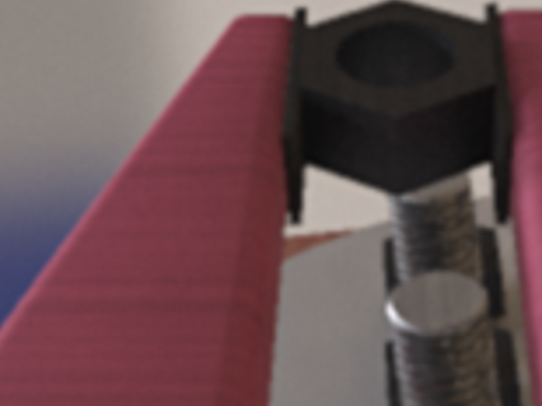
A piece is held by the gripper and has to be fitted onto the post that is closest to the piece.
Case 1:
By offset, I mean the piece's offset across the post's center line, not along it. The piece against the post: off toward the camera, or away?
toward the camera

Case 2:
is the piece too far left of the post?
yes

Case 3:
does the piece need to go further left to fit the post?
no

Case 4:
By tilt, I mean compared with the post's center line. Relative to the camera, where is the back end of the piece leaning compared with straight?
Toward the camera

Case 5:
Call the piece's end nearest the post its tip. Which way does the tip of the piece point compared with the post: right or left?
Left
